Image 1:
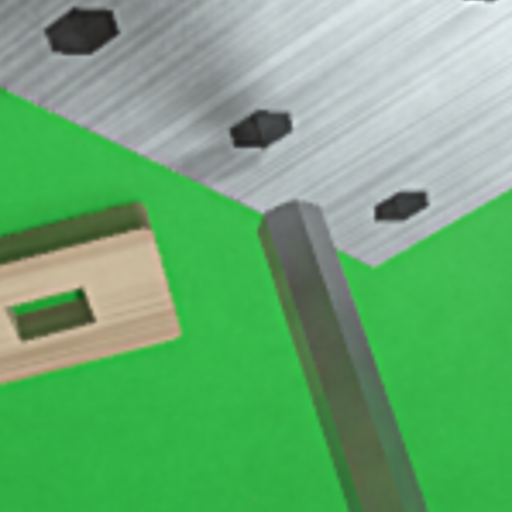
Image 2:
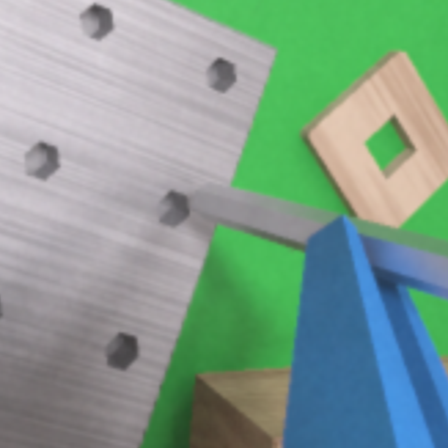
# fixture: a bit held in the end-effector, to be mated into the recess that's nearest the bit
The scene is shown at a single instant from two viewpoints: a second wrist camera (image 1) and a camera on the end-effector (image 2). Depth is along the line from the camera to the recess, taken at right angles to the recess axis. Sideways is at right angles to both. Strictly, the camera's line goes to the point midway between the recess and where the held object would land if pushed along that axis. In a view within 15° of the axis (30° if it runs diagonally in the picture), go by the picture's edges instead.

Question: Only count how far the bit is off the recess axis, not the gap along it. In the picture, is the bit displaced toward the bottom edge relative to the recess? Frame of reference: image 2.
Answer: No
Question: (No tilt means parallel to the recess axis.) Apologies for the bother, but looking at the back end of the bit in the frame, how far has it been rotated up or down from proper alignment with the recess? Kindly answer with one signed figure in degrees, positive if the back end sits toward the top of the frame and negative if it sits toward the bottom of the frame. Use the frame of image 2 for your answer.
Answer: +3°
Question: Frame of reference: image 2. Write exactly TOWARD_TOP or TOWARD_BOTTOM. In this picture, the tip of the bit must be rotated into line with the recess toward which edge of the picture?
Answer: TOWARD_TOP
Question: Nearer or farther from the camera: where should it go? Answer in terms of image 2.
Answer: nearer
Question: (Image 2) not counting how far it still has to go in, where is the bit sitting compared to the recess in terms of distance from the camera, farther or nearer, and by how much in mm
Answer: farther, 1.7 mm
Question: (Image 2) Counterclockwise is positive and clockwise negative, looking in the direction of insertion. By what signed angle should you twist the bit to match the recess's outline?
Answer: +20°
